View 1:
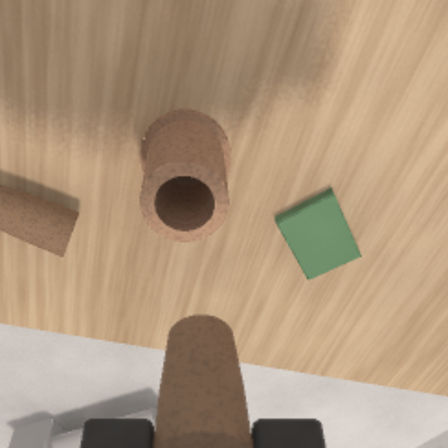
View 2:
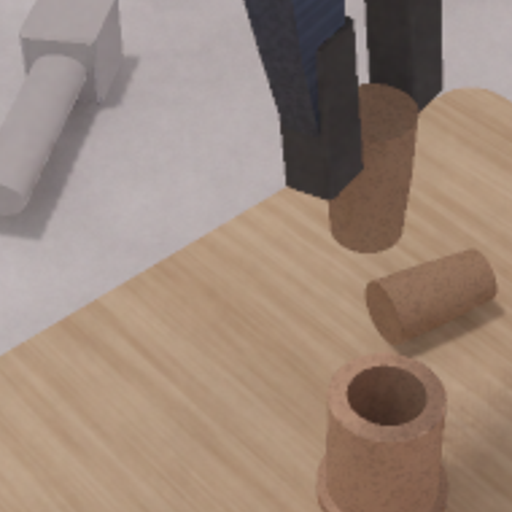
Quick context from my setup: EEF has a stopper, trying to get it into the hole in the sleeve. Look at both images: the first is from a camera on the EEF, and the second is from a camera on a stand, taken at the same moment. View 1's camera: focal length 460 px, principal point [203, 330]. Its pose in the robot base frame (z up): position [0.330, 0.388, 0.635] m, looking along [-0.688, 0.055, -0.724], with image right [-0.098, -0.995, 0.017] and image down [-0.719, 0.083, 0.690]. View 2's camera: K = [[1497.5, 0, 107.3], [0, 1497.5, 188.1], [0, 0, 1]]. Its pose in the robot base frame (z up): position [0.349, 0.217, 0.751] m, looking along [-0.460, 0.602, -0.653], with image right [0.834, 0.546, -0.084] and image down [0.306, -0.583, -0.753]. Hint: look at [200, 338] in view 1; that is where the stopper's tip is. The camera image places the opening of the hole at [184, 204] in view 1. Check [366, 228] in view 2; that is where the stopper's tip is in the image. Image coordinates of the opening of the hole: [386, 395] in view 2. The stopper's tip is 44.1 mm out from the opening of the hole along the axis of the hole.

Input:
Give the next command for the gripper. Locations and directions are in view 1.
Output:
Shift the stopper 3.5 mm left and 3.8 mm towards the camera. Then slide it straight in.
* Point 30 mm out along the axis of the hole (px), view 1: [182, 277]
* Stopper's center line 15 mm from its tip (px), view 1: [202, 403]
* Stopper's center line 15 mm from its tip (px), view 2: [368, 162]
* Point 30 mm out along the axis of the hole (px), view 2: [393, 283]
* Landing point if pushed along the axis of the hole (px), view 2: [359, 397]
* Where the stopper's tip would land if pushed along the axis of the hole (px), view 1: [198, 218]
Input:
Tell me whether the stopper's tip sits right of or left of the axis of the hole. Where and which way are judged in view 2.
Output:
Left
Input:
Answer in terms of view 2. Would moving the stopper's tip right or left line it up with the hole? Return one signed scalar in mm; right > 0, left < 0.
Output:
5.1
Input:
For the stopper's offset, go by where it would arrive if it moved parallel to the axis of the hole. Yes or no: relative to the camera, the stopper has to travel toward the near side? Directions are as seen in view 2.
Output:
No
